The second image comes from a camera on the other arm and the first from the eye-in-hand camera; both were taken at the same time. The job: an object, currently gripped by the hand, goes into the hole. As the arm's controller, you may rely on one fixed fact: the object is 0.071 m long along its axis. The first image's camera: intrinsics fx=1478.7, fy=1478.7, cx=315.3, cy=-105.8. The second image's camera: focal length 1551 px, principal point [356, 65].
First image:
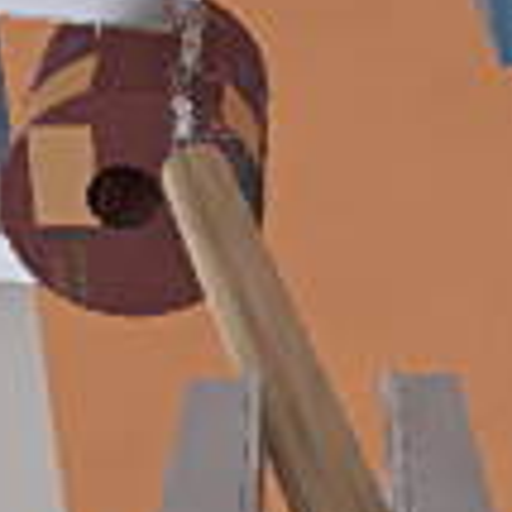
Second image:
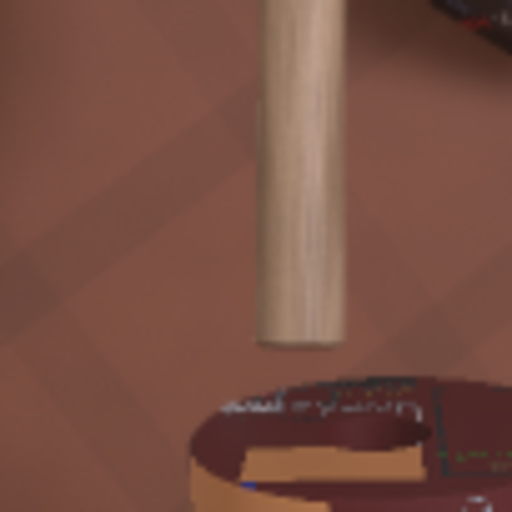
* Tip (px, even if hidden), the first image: [194, 170]
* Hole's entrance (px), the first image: [123, 197]
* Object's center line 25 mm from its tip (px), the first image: [239, 277]
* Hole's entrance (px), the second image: [374, 433]
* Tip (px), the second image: [299, 348]
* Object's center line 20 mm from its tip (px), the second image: [300, 149]
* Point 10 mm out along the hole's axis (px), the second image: [372, 327]
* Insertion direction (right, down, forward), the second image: [0.02, 1.00, 0.07]
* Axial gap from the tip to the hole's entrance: 5.5 mm
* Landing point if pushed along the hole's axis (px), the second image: [301, 402]
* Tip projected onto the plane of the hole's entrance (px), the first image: [197, 149]
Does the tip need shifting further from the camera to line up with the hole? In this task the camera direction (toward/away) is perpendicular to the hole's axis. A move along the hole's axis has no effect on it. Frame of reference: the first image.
Yes
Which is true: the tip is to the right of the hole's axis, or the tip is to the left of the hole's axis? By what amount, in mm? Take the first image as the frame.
8.9 mm right
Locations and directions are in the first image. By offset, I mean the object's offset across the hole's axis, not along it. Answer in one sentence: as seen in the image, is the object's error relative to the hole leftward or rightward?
Its error is rightward.
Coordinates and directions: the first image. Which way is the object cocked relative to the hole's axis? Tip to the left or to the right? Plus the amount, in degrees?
16° left
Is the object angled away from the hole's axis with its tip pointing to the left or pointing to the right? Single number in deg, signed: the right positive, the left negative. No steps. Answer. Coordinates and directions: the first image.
-16
